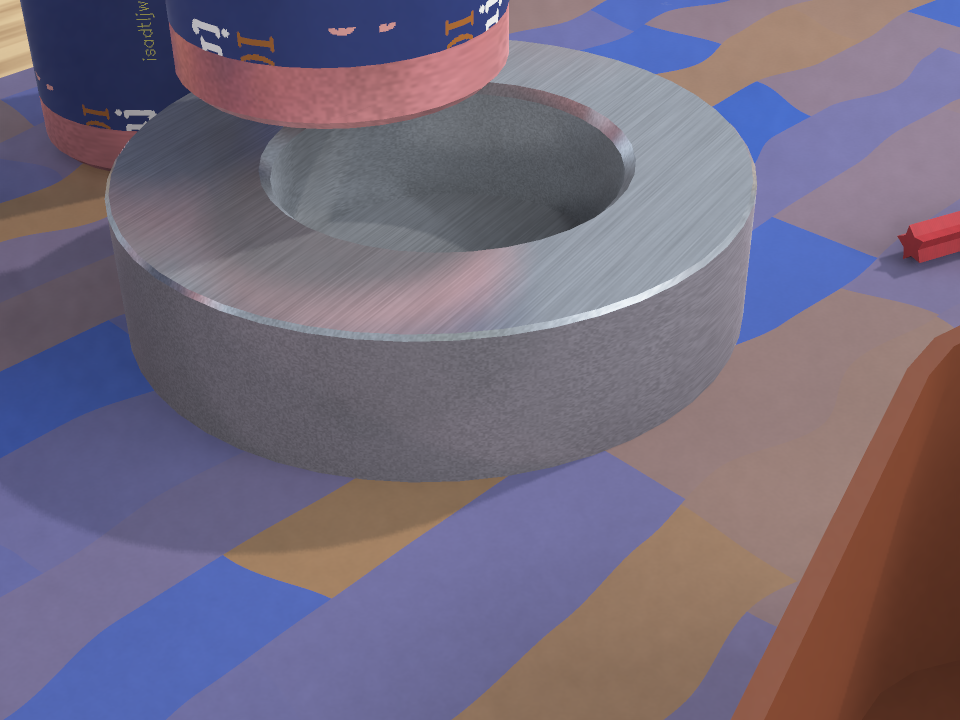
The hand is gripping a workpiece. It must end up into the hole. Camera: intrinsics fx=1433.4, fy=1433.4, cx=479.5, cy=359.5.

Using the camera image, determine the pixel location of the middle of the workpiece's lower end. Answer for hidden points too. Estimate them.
(343, 61)

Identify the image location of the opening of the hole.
(447, 157)

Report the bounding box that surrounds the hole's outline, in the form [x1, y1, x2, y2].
[269, 85, 624, 246]

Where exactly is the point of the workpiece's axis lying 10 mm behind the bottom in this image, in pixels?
(340, 11)

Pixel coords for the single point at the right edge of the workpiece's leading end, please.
(497, 55)

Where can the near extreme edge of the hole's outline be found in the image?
(457, 246)

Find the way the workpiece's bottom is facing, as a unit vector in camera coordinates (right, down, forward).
[0.01, 0.82, 0.57]

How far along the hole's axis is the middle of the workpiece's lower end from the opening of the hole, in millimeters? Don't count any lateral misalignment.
15.7 mm

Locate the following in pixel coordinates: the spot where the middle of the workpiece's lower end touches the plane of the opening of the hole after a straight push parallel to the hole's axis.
(348, 136)

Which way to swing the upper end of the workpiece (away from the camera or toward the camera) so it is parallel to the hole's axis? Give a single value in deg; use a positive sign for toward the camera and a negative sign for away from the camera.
0

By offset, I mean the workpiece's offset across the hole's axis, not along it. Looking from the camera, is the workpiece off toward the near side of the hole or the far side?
Far side

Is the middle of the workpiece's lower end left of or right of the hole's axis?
left

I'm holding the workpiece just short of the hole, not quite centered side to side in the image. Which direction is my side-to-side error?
Leftward.
